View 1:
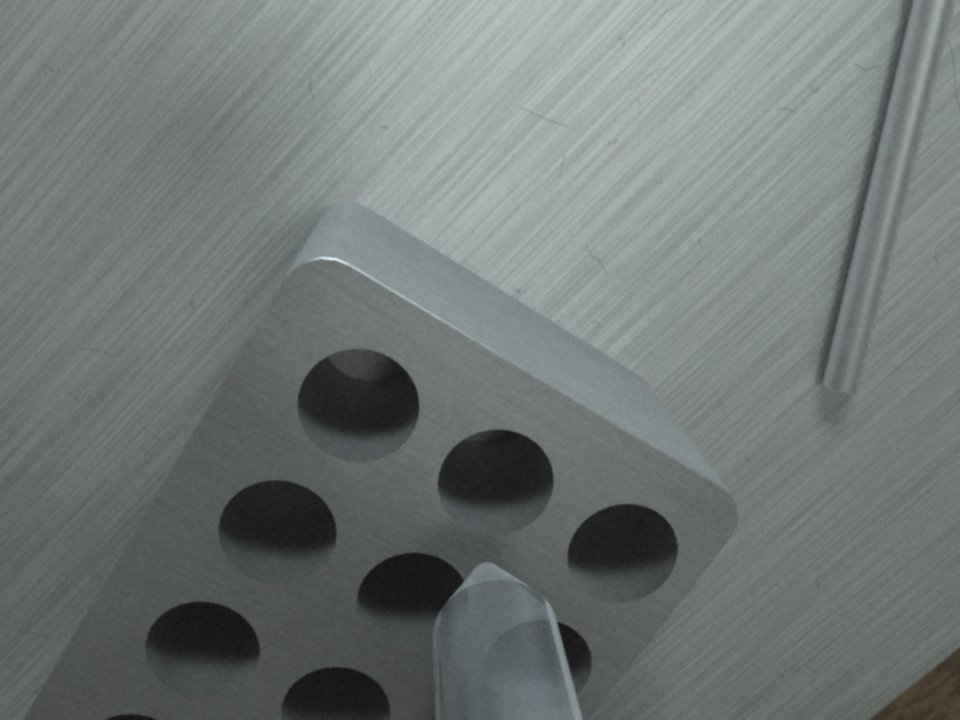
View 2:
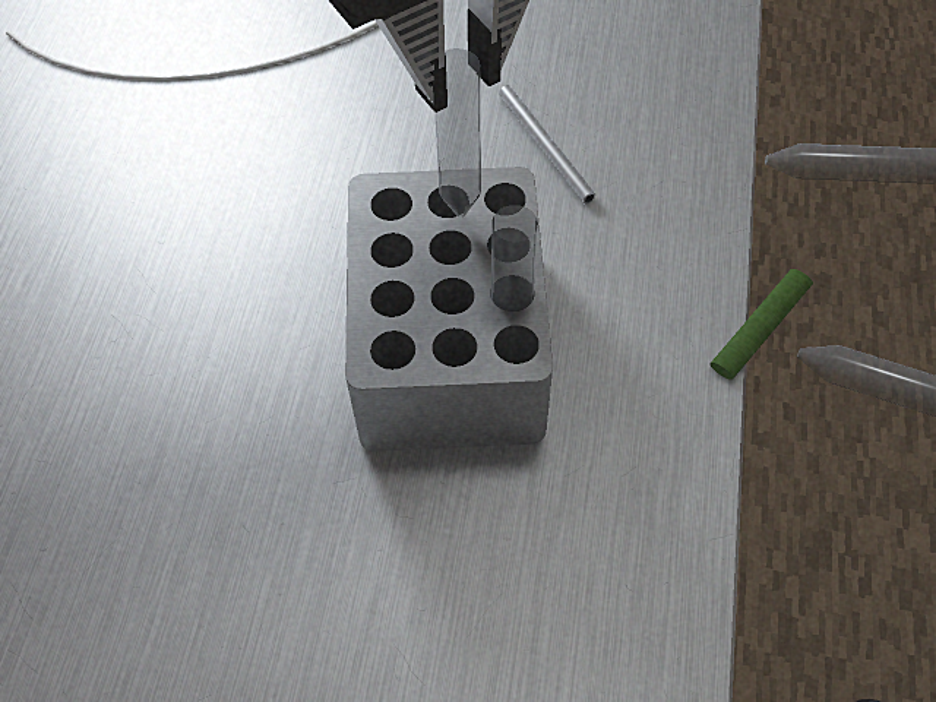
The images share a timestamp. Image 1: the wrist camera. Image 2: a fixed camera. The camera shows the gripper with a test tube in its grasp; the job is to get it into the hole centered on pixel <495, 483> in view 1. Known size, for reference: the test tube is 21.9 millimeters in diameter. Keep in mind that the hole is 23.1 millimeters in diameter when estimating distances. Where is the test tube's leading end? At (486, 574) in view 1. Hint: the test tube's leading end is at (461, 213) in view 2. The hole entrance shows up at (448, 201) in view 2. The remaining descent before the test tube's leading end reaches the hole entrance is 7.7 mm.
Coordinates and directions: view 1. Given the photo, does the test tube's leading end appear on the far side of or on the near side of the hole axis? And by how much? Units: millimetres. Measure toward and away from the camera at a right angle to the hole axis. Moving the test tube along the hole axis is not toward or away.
15 mm to the far side
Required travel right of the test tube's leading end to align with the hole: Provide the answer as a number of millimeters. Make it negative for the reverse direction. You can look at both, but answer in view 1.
5
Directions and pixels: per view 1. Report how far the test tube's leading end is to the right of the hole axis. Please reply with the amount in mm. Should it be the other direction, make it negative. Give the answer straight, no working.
-5
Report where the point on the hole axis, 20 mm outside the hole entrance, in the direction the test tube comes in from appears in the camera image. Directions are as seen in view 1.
(506, 532)
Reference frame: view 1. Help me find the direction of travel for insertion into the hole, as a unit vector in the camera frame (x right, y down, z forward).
[-0.07, -0.31, 0.95]
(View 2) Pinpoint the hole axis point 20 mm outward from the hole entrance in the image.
(447, 177)
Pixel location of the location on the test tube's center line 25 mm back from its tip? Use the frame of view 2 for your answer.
(460, 183)
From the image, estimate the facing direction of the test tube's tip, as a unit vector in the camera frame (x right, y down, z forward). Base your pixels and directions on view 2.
[0.01, 0.52, 0.86]
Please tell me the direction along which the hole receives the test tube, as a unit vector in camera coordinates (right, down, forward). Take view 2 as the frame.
[0.01, 0.52, 0.86]
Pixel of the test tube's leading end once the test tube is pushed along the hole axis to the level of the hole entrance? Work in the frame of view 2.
(461, 222)
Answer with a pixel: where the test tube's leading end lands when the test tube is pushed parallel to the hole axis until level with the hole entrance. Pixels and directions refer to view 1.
(483, 554)
